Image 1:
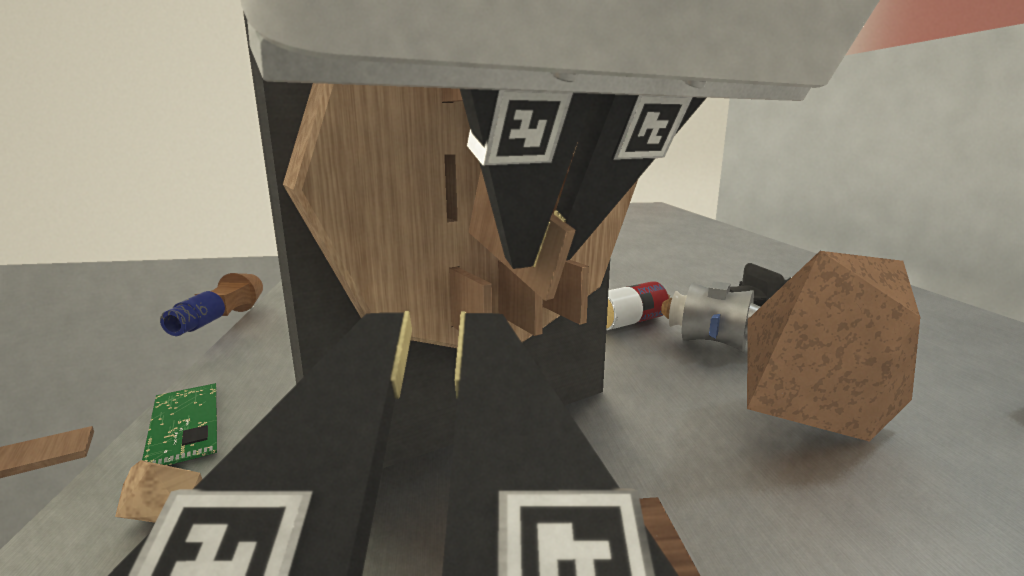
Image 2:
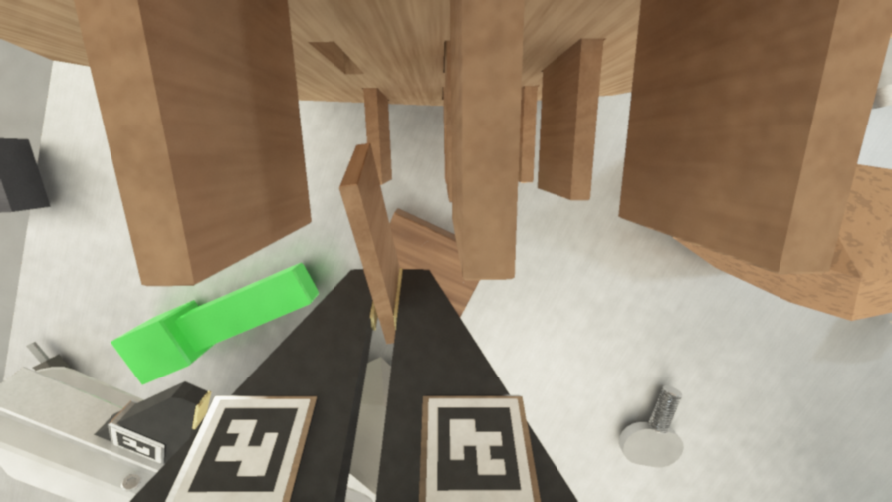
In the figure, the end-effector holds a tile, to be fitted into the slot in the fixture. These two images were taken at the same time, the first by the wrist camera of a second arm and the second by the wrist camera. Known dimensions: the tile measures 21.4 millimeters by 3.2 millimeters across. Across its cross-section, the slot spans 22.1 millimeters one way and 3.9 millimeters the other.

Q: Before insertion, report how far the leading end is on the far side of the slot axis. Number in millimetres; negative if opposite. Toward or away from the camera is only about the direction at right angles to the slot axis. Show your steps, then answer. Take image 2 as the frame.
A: Image 2: leading end at (356, 162), slot at (340, 60)
Image 1: leading end at (478, 200), slot at (451, 188)
Let g be the gap along the axis, d the offset away from image 2's camera, and s the offset to the right in image 2
s ≈ 1.4 mm
In image 2 it looks 17.1 mm out along the axis: 0.98 g + 0.21 d = 17.1
In image 1 it looks 1.8 mm across the axis (down is positive): 1.0 d - 0.03 s = 1.8
Solving: g = 17.1 mm, d = 1.8 mm
Answer: 1.8
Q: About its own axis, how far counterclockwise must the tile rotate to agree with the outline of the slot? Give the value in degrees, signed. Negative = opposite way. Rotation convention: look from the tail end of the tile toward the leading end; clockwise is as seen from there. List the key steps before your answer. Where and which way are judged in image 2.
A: Across its leading end, its midline runs from (348, 163) to (364, 160)
Matched to the slot, that would run from (348, 163) to (364, 161)
So it's rolled about 2° clockwise
Answer: 2
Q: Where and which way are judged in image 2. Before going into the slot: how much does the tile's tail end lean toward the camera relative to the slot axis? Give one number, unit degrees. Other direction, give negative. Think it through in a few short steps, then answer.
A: If it were straight, the tile would be seen about 91° from end-on
It's seen about 109° from end-on
Its tail end leans 109 - 91 = 18° away from the camera, so its leading end points toward the camera
Answer: -18
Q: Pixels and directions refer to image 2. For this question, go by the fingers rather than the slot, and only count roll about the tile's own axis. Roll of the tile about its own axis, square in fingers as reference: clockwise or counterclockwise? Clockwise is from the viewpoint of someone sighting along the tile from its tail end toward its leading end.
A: clockwise
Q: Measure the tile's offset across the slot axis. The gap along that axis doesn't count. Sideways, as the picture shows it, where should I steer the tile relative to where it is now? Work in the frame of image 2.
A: Further left
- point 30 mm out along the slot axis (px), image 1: (497, 198)
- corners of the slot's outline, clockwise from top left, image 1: (444, 154), (455, 154), (457, 221), (447, 222)
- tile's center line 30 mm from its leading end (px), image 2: (388, 282)
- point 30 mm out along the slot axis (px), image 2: (354, 231)
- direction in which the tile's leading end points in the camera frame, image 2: [-0.11, -0.81, -0.57]
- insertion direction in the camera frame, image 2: [-0.02, -0.97, -0.25]
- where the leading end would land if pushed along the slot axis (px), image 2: (349, 63)
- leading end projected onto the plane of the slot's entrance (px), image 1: (453, 194)
